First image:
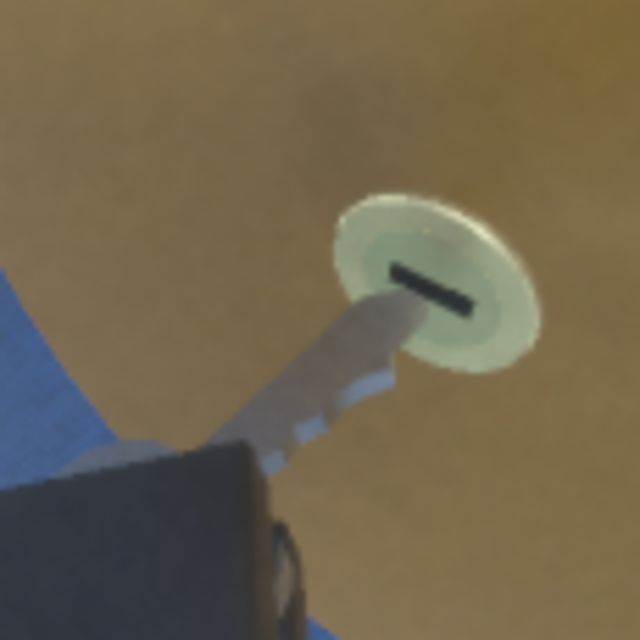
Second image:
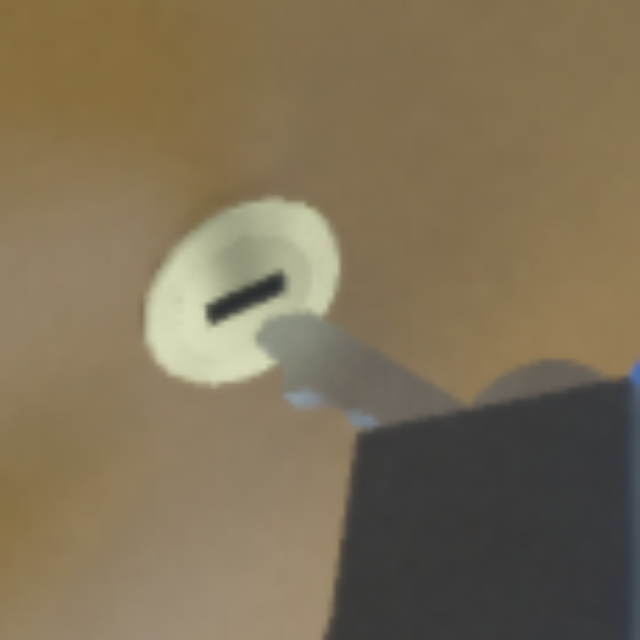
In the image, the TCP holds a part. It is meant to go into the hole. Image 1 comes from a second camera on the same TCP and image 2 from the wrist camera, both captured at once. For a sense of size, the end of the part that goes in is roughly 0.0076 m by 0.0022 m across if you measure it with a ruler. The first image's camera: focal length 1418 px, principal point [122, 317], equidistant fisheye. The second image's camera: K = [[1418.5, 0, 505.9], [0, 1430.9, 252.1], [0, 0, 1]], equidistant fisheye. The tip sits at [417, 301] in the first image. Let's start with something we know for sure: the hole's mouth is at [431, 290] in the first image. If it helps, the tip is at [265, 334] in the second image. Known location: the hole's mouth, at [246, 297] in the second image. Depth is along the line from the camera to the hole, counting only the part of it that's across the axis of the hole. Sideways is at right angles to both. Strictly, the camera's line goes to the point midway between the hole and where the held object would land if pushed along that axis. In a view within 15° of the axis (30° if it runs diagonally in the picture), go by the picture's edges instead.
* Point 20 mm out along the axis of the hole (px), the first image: [318, 454]
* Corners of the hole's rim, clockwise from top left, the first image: [392, 259], [475, 300], [470, 321], [387, 280]
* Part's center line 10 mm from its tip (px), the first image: [339, 377]
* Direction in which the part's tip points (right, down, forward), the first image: [0.72, -0.62, 0.31]
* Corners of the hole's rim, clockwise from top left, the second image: [203, 304], [284, 268], [287, 291], [208, 327]
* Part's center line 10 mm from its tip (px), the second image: [335, 379]
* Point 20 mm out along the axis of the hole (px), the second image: [354, 436]
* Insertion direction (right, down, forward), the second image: [-0.56, -0.54, 0.63]
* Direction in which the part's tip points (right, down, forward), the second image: [-0.72, -0.35, 0.60]
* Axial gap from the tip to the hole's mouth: 3.3 mm
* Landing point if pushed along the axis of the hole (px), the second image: [249, 313]
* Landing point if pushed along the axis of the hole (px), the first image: [434, 276]
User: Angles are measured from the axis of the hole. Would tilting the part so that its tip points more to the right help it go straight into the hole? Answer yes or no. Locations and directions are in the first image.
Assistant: no
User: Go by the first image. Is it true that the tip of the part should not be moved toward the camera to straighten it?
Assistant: Yes
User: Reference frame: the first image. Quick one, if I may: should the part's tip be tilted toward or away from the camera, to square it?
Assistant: Away
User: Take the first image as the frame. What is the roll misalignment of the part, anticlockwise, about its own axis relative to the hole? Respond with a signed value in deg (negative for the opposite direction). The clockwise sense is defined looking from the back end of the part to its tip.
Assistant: 18
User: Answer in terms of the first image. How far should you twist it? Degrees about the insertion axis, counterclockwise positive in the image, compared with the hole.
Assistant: -18
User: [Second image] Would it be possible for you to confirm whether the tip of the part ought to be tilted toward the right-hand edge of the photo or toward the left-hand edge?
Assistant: It ought to be tilted toward the right-hand edge.
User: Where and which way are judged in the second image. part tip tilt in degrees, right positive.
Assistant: -14
